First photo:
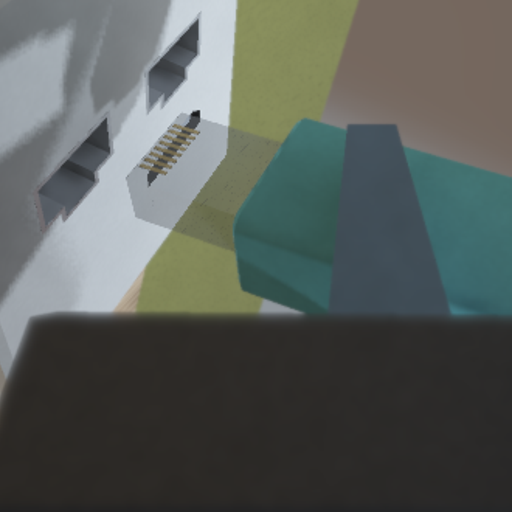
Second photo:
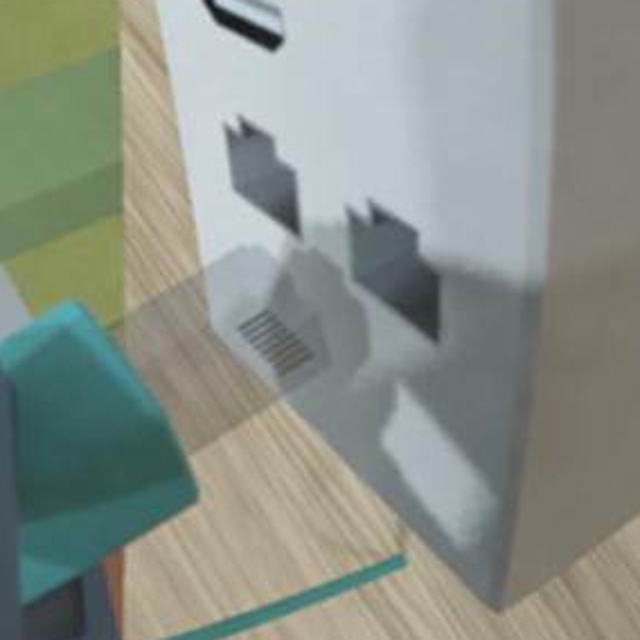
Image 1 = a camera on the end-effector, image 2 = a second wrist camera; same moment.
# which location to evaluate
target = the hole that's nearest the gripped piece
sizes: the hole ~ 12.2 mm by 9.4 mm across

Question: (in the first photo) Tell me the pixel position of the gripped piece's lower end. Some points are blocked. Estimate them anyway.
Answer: (157, 163)
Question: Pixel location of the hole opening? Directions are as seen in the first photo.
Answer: (76, 170)
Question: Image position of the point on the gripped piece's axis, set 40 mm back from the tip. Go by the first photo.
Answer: (486, 269)
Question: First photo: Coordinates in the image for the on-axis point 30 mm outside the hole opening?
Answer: (305, 280)
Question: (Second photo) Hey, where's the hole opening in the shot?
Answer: (394, 277)
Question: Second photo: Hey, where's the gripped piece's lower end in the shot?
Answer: (288, 302)
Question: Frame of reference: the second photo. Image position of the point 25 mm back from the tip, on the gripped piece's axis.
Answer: (35, 456)
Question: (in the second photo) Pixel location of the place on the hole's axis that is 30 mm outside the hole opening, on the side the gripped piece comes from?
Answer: (76, 430)
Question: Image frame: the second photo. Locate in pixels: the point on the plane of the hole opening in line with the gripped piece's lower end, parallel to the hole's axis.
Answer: (362, 266)
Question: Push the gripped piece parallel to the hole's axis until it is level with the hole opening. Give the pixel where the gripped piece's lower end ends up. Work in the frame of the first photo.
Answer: (100, 136)
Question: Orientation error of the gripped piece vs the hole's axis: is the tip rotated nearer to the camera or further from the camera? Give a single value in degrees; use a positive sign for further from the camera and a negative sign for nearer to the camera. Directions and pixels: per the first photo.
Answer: +8
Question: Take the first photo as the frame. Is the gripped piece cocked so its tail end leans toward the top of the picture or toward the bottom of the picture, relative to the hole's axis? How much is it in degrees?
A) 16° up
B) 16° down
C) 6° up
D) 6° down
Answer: C
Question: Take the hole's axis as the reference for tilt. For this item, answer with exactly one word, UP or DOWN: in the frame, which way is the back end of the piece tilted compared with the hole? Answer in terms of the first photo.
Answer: UP
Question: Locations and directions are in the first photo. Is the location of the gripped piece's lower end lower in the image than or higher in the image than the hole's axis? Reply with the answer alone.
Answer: Higher
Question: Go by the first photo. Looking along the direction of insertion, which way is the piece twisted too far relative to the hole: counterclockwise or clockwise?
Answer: clockwise
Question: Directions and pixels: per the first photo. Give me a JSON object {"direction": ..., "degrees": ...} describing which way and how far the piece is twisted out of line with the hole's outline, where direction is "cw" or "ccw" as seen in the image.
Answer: {"direction": "cw", "degrees": 3}
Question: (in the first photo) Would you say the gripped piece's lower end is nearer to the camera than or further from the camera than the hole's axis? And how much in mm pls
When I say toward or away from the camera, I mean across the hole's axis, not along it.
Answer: Further, 1 mm
